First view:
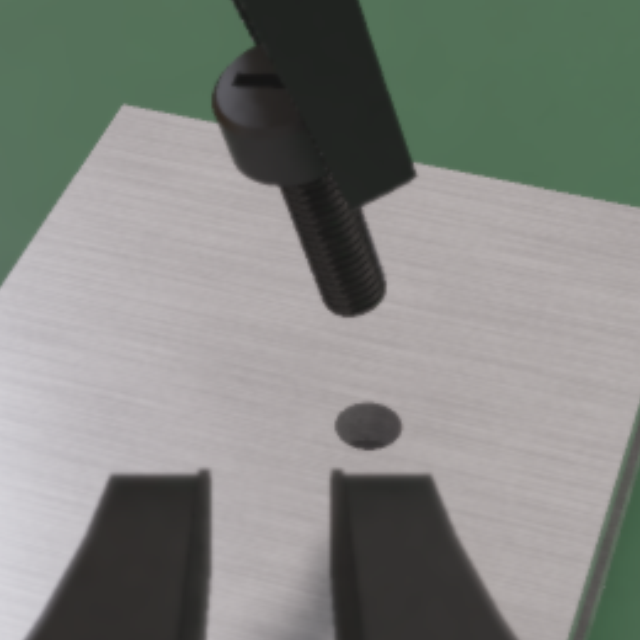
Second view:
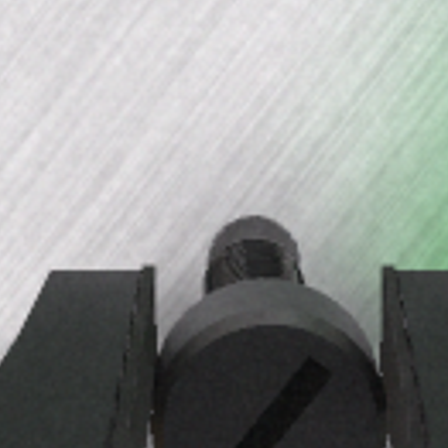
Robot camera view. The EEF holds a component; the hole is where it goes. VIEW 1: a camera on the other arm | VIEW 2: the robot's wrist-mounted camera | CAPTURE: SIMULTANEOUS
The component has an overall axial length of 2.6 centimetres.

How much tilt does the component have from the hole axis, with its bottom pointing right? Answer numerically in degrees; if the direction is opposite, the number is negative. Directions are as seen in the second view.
-2
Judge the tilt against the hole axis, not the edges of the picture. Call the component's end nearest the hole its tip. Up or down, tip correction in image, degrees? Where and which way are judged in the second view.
Down 16°
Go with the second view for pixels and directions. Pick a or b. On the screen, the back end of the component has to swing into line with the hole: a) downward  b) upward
b
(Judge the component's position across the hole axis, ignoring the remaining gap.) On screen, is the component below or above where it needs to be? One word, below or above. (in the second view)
below
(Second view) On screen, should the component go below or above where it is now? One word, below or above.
above
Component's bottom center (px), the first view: (355, 293)
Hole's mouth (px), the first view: (368, 426)
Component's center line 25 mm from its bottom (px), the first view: (282, 90)
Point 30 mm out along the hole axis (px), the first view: (376, 171)
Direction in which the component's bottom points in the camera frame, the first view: [0.26, 0.62, 0.74]
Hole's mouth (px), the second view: (253, 262)
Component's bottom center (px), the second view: (253, 283)
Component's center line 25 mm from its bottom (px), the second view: (269, 420)
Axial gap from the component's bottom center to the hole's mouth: 17 mm
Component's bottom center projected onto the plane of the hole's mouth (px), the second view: (255, 287)
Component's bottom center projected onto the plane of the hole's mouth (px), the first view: (351, 430)
